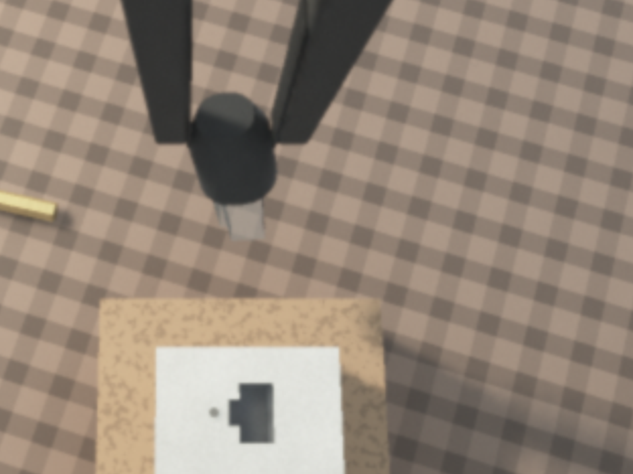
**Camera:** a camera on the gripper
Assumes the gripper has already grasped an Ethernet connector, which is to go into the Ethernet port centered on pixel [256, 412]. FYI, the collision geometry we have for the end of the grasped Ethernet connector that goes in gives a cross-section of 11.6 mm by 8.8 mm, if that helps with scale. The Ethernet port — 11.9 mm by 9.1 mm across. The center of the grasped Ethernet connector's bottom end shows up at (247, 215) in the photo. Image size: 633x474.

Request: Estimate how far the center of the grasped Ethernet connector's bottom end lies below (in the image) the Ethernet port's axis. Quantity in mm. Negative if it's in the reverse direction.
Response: -38.8
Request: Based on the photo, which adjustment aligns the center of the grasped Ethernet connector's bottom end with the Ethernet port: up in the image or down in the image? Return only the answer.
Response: Down
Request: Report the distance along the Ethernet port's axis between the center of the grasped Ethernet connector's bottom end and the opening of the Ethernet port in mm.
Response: Can't tell exactly when looking along the axis: probably 0 to 11 mm. A look from the side would settle it.
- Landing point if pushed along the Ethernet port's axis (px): (245, 225)
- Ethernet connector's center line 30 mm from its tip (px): (227, 127)
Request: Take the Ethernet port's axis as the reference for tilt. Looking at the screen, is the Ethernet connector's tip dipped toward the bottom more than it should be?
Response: Yes
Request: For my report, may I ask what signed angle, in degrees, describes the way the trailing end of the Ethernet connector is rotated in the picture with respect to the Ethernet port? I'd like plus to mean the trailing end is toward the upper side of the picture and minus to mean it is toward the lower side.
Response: +13.7°
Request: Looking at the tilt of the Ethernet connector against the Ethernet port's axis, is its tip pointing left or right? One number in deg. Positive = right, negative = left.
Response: +10.5
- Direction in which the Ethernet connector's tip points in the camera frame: [0.18, 0.45, 0.88]
